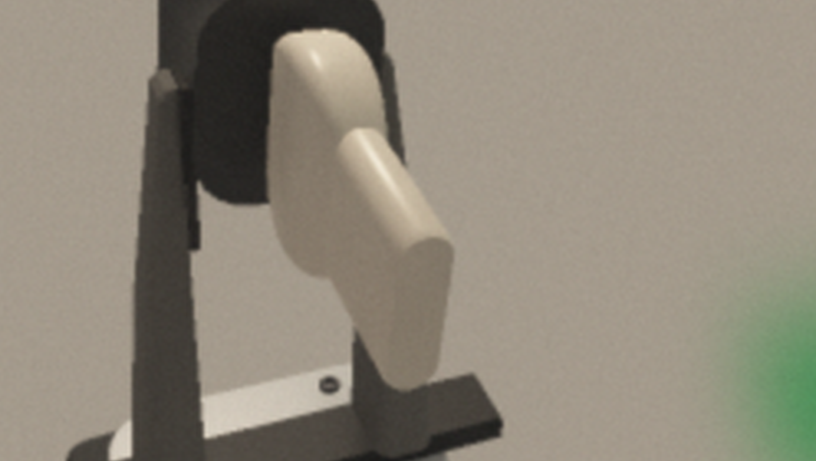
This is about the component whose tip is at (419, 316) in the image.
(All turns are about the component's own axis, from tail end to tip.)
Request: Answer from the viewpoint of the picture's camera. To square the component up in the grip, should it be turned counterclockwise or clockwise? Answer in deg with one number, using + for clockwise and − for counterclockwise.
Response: -4.4

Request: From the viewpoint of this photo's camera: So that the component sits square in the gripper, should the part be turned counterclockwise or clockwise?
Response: counterclockwise

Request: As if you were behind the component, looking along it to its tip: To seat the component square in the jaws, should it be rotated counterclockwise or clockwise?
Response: clockwise
